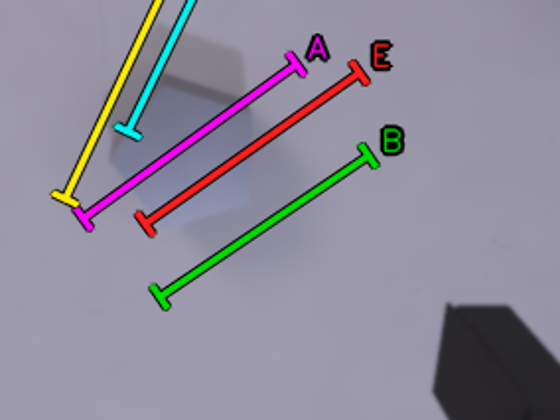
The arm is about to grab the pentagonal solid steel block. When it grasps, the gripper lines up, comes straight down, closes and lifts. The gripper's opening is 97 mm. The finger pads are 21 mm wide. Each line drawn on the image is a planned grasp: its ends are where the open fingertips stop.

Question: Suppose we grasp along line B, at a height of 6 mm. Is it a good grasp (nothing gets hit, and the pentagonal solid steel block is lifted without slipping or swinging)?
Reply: No.
